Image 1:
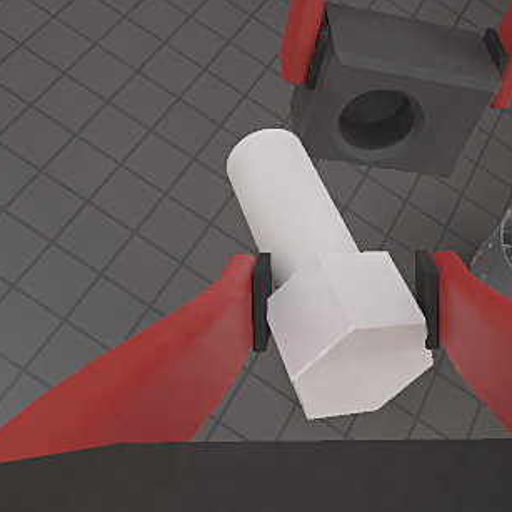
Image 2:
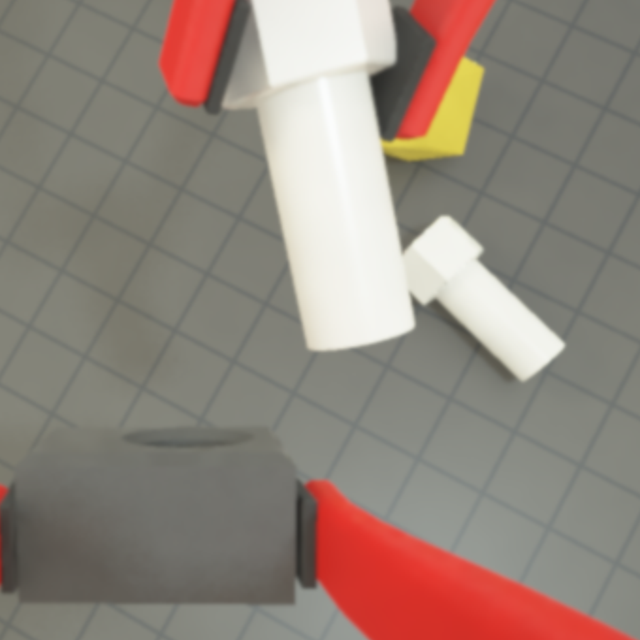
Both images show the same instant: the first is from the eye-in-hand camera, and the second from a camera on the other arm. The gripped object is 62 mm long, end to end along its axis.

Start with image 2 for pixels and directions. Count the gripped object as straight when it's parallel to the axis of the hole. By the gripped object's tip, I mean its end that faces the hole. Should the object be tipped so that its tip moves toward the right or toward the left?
Its tip should move toward the left.
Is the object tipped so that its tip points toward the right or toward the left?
Its tip points toward the right.
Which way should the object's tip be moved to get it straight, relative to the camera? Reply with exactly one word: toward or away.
toward
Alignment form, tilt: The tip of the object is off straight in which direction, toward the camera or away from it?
The tip is off straight by 6° away from the camera.
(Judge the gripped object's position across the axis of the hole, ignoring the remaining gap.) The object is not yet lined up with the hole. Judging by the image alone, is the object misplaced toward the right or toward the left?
Toward the right
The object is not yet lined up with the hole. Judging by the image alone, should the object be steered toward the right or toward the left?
Toward the left
